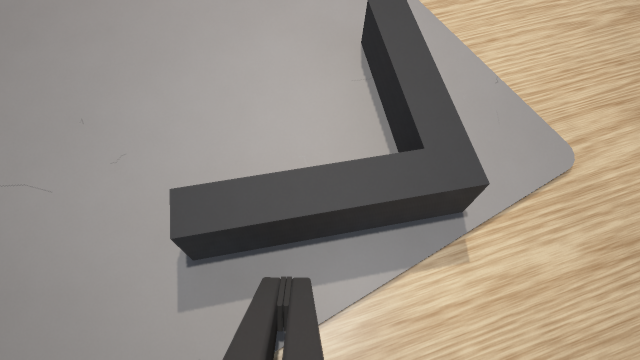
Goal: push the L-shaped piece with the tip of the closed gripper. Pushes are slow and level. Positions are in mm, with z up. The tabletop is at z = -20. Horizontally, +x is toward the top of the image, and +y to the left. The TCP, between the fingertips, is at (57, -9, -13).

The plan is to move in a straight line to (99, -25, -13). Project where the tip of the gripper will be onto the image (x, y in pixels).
(327, 195)

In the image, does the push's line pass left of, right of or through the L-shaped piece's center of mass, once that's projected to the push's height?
Left of it

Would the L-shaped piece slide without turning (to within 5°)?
No.
